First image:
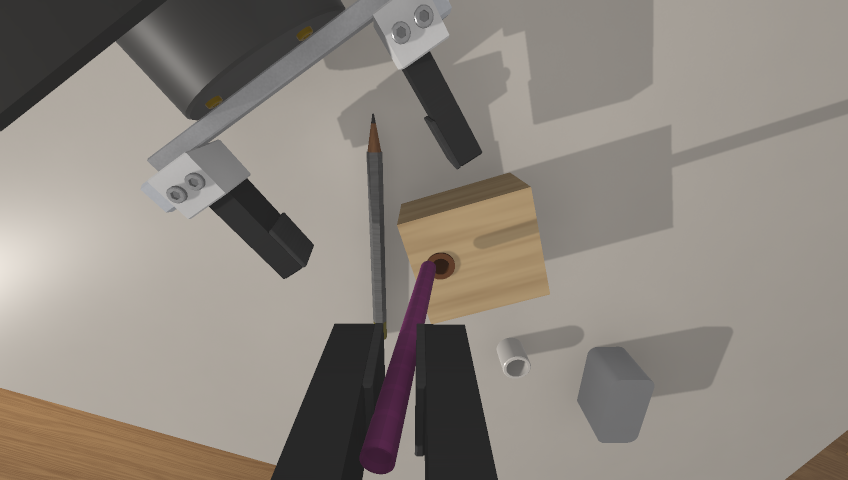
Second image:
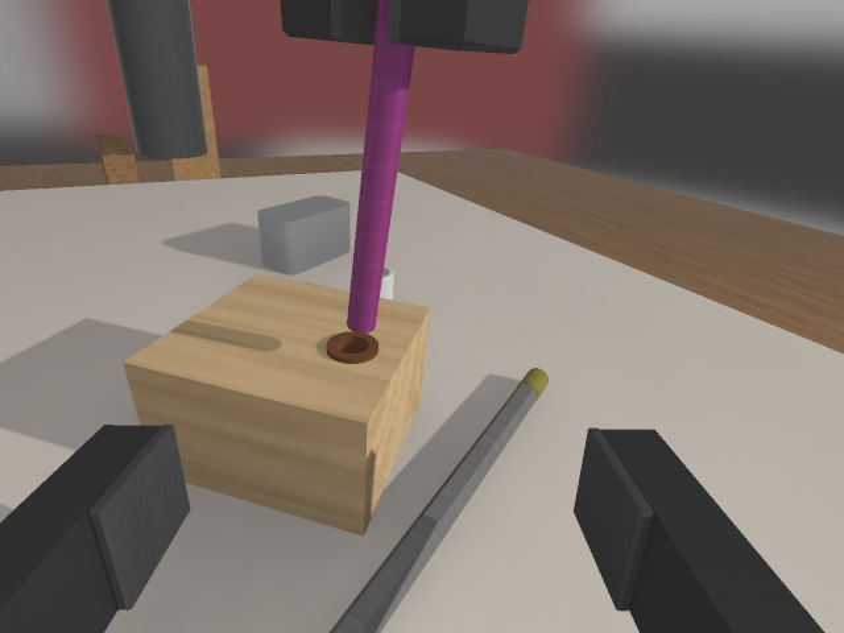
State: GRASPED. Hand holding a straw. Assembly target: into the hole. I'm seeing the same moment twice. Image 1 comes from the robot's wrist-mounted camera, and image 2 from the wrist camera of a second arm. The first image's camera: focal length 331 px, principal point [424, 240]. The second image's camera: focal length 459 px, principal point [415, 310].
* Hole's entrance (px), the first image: [440, 266]
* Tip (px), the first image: [428, 267]
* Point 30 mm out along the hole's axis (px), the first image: [445, 305]
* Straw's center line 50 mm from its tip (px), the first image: [407, 346]
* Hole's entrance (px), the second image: [352, 344]
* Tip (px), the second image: [361, 324]
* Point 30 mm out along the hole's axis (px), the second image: [354, 222]
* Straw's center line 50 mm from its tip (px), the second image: [392, 67]
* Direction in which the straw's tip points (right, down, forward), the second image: [-0.16, 0.82, 0.56]
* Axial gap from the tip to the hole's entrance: 9.4 mm
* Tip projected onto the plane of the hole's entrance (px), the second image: [360, 360]
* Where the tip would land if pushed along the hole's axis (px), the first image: [427, 258]
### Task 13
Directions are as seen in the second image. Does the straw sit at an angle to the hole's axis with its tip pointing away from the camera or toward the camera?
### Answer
Away
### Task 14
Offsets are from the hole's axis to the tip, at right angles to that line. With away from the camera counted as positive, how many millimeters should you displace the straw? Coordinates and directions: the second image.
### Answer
6.6 mm
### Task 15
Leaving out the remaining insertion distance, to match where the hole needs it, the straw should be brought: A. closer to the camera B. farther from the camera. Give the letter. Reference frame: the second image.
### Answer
B
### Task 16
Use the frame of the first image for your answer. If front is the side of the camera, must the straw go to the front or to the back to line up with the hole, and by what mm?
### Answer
To the back, 4.6 mm.
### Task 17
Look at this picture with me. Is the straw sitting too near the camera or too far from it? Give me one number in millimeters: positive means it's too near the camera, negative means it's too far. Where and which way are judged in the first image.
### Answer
+4.6 mm
